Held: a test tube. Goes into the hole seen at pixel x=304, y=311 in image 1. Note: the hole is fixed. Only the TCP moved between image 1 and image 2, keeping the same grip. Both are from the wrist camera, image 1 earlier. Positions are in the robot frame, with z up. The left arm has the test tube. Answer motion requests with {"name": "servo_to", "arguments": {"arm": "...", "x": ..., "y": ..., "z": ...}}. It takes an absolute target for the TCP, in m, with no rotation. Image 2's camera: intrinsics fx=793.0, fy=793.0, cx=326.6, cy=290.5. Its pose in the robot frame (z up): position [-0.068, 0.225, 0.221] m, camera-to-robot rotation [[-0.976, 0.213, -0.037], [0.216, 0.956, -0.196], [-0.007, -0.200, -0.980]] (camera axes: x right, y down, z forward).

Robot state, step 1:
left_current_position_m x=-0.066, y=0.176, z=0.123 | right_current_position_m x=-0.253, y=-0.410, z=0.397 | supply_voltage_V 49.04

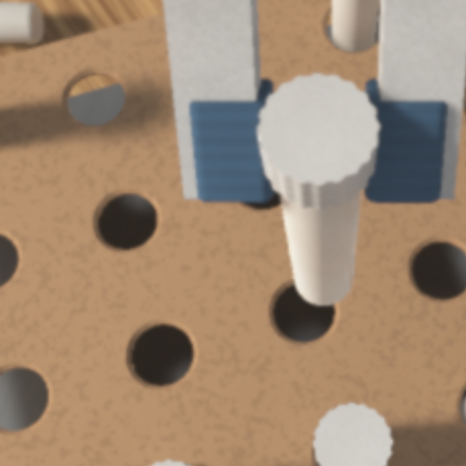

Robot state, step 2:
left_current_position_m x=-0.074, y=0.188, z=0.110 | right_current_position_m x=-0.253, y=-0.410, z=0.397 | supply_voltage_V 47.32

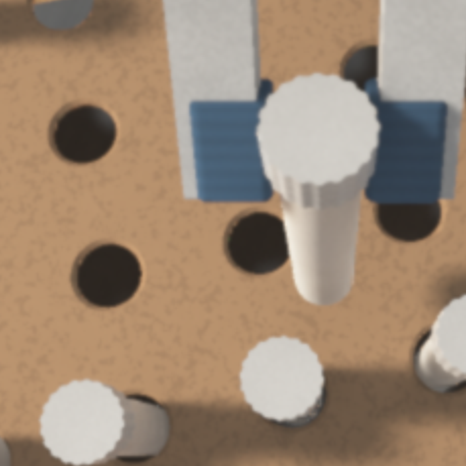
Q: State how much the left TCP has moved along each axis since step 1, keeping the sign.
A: x=-0.008, y=0.012, z=-0.013
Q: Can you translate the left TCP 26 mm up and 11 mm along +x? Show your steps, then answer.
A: Now at x=-0.074, y=0.188, z=0.110
Move by x=0.011, y=0.000, z=0.026
x: -0.074 + 0.011 = -0.063
y: 0.188 + 0.000 = 0.188
z: 0.110 + 0.026 = 0.136
Answer: {"name": "servo_to", "arguments": {"arm": "left", "x": -0.063, "y": 0.188, "z": 0.136}}
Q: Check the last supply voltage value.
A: 47.32 V
